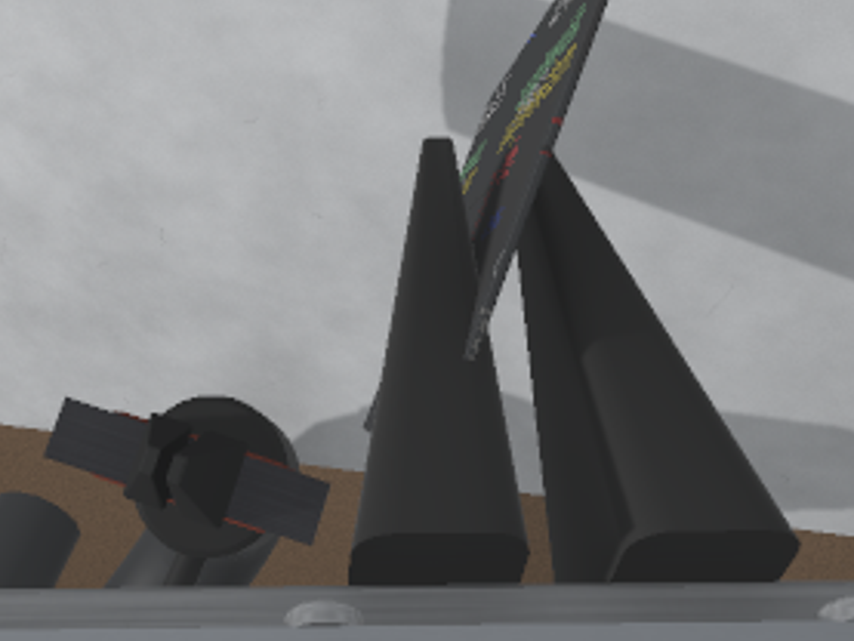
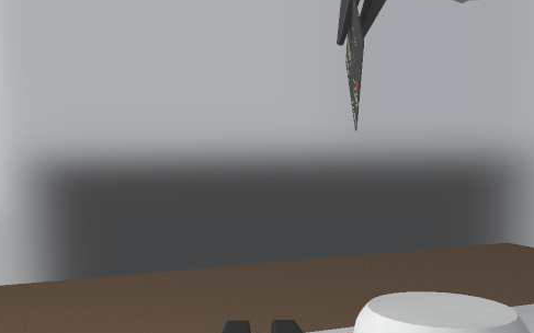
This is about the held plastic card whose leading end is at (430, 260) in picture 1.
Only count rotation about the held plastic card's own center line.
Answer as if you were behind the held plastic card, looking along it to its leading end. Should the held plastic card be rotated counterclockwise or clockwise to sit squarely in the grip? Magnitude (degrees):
counterclockwise, 22 degrees

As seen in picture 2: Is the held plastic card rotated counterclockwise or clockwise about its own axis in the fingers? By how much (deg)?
counterclockwise, 22 degrees
